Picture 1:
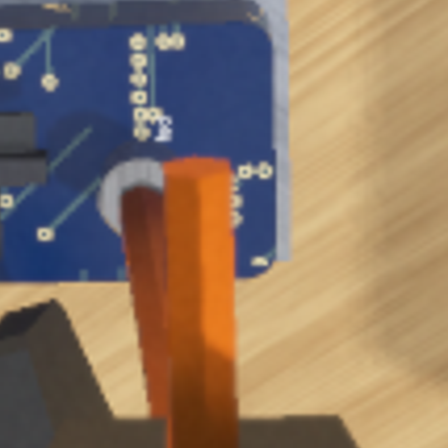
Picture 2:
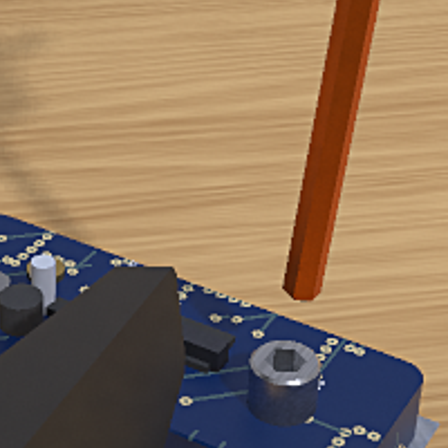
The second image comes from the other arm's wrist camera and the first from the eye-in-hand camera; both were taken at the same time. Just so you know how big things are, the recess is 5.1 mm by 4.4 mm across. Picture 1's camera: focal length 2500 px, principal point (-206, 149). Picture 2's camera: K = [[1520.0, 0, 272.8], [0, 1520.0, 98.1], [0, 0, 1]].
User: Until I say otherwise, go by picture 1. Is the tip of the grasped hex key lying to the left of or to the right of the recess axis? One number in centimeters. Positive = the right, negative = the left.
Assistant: -0.02
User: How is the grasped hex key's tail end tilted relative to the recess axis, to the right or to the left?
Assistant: right
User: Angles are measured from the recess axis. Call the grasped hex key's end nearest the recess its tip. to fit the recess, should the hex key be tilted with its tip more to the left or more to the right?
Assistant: right
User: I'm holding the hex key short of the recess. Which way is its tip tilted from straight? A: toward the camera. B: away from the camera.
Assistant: B
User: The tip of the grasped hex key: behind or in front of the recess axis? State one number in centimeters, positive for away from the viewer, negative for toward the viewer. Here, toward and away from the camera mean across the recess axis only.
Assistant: -0.27
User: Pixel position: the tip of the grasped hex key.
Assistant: (140, 206)
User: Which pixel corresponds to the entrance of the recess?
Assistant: (142, 201)
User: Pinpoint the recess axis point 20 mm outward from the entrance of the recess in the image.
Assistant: (139, 278)
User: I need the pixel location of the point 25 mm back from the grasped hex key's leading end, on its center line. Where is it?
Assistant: (156, 293)
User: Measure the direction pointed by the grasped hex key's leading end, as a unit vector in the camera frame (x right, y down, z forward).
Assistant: [0.08, -0.28, 0.96]
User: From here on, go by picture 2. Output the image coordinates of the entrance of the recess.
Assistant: (285, 360)
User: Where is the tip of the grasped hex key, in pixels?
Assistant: (301, 292)
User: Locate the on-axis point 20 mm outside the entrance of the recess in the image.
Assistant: (298, 220)
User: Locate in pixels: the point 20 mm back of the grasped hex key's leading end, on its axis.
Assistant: (329, 147)
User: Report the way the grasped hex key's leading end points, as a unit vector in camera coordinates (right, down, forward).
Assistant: [-0.15, 0.88, 0.45]
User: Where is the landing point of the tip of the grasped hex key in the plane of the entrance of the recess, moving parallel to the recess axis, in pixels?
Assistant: (295, 348)
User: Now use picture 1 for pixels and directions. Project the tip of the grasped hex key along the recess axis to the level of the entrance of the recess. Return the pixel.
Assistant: (141, 176)
